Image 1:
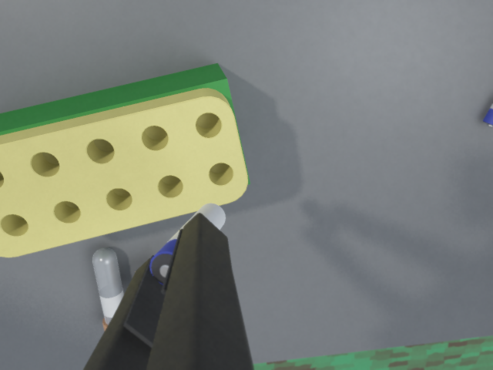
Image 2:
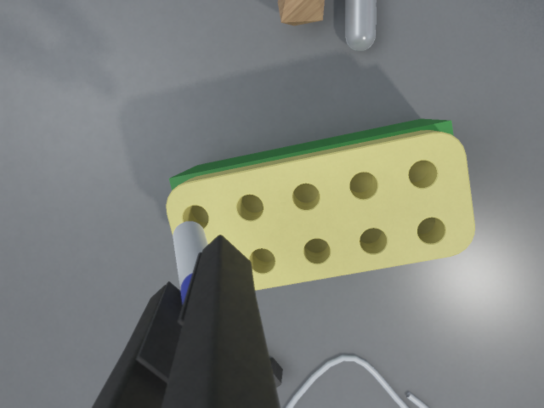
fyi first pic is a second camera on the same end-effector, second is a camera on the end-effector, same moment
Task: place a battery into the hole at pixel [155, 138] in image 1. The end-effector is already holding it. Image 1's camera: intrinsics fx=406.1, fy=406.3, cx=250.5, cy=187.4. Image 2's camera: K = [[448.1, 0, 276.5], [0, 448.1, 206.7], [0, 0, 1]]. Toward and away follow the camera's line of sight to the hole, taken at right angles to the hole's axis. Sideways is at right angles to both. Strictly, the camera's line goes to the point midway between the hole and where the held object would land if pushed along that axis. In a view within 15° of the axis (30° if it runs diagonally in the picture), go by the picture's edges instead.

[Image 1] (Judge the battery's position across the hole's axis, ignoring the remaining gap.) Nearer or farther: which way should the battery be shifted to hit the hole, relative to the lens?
Nearer
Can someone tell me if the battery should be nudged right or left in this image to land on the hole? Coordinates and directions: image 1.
It should be nudged left.
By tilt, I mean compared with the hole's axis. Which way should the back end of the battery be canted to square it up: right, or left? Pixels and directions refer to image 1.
It should be canted right.
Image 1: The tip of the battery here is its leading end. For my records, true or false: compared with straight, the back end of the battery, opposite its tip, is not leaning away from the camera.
True
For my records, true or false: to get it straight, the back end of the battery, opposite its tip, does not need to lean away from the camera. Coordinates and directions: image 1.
False
